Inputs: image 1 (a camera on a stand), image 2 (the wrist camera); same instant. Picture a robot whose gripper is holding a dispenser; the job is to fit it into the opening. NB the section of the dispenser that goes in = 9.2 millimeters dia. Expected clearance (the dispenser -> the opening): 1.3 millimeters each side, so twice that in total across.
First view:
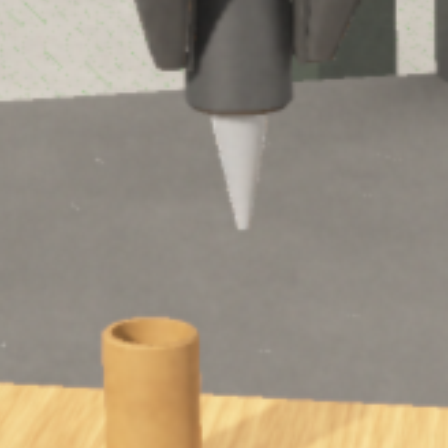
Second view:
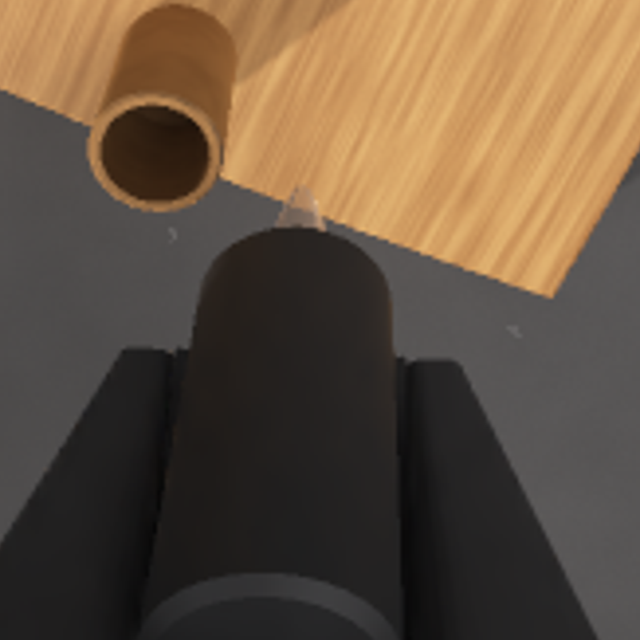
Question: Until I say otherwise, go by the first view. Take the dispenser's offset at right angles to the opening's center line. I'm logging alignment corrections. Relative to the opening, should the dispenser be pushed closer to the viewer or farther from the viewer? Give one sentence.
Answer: It should be pushed closer to the viewer.
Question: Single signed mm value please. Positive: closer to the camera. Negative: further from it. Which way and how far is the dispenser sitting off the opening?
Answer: -7.2
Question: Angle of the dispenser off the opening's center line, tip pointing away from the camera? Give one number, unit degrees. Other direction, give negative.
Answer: 0.4
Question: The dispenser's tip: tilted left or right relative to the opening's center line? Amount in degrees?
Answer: 0.6° right
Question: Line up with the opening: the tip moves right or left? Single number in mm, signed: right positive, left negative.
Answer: -14.3
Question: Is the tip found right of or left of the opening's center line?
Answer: Right
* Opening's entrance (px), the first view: (150, 331)
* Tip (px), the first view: (243, 227)
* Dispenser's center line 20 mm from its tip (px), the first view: (239, 98)
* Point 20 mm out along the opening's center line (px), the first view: (146, 201)
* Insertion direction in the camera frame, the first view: [0.04, 0.99, 0.12]
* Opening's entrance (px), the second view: (155, 154)
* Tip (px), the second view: (302, 193)
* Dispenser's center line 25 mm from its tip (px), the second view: (292, 342)
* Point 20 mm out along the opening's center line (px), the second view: (131, 251)
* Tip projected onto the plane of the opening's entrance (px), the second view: (304, 128)
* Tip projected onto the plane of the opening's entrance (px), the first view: (245, 317)
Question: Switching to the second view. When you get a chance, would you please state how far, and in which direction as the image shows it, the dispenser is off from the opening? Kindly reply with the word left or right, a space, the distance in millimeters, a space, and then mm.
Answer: right 15.1 mm
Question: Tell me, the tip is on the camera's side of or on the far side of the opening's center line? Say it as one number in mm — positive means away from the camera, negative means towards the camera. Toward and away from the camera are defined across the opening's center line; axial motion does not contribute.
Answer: -5.4
